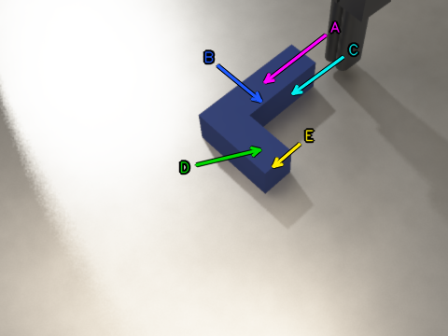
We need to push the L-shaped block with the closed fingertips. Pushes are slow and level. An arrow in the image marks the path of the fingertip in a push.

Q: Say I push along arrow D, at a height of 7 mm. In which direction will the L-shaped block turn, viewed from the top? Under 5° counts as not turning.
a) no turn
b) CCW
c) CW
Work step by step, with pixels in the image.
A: The push goes from [196, 164] to [259, 149].
In the image, it goes mostly right.
The center of mass is at [258, 115]. Projected to the push's height, it's at [258, 121].
The push's line passes below the center of mass.
Pushing right, below the center of mass, turns it counterclockwise.
Answer: b
